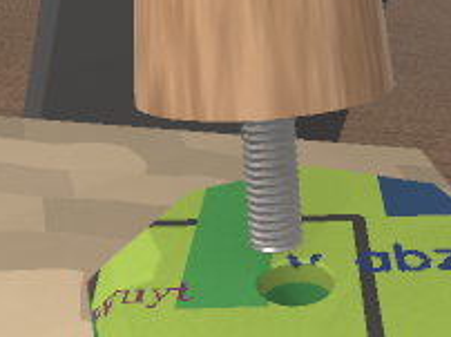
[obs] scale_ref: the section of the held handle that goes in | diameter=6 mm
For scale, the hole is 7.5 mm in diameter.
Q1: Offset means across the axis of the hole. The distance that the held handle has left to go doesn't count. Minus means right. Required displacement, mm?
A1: -1.9 mm
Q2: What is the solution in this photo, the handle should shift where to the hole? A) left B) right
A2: B
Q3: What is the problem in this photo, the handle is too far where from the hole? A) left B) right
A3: A
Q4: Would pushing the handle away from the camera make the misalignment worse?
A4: Yes
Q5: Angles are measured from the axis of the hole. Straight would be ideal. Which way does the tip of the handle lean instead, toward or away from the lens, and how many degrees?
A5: Toward the lens, 8°
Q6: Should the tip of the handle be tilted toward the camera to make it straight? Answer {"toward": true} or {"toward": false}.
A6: {"toward": false}
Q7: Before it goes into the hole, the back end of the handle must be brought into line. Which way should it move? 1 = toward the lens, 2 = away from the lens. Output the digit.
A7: 1
